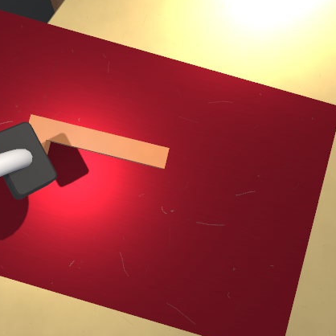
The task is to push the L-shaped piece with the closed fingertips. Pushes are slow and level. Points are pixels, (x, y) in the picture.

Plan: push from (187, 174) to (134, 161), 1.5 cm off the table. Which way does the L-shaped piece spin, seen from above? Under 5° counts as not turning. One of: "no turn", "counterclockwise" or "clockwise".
no turn
